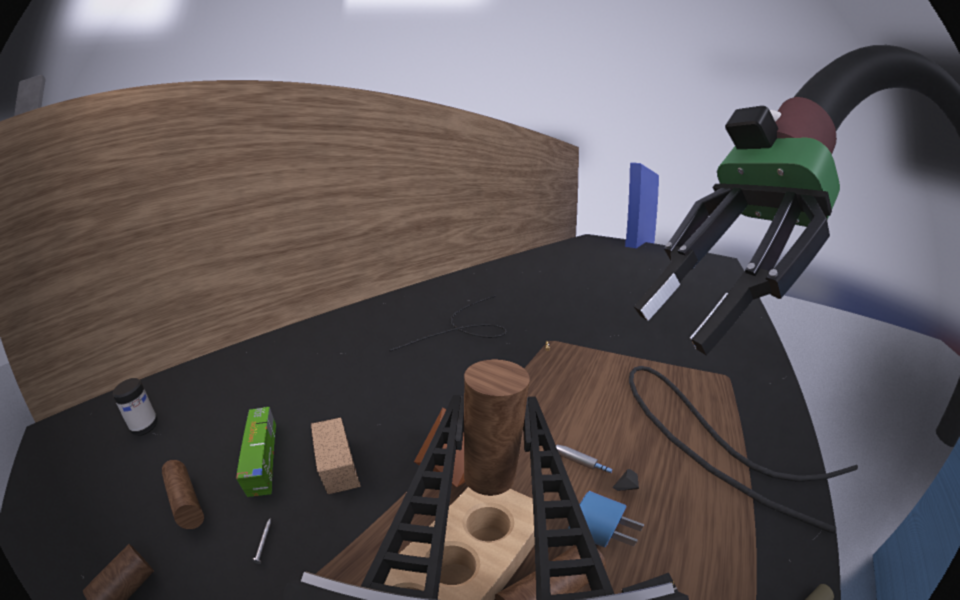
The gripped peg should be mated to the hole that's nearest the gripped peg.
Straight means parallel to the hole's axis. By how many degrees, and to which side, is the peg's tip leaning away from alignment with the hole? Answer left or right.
1.9 degrees, left

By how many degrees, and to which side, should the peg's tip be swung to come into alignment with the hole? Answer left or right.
1.9 degrees, right

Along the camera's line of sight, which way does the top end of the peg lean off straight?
Toward the camera

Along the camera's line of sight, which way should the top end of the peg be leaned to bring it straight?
Away from the camera

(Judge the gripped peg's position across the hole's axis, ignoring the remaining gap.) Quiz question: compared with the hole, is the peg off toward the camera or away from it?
Toward it
